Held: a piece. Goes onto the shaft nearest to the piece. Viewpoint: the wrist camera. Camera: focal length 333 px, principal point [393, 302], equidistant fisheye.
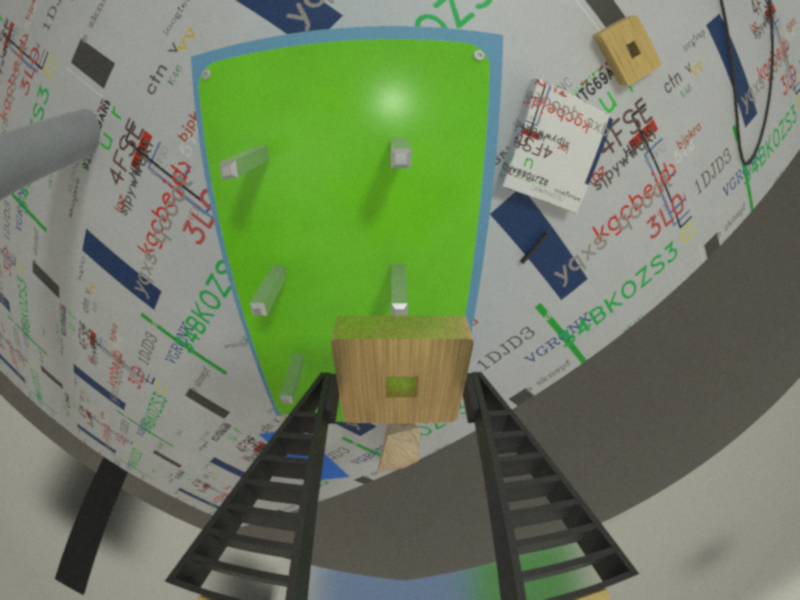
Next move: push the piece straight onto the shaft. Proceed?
Yes. It's lined up and straight, so push it straight on.

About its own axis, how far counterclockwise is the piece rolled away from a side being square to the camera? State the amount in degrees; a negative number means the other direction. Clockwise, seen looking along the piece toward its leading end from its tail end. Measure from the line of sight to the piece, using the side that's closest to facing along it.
-2

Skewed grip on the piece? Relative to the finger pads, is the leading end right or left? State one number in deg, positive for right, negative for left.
0

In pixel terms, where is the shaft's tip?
[399, 312]

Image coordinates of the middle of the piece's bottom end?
[401, 362]

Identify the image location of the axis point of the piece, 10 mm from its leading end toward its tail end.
[401, 384]

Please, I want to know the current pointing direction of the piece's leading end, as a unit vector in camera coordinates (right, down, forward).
[0.00, -0.57, 0.82]

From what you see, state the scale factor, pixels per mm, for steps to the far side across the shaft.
1.9

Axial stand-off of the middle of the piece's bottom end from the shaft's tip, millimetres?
31.2 mm

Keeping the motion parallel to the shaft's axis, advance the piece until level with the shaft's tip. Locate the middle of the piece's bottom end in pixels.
[399, 310]
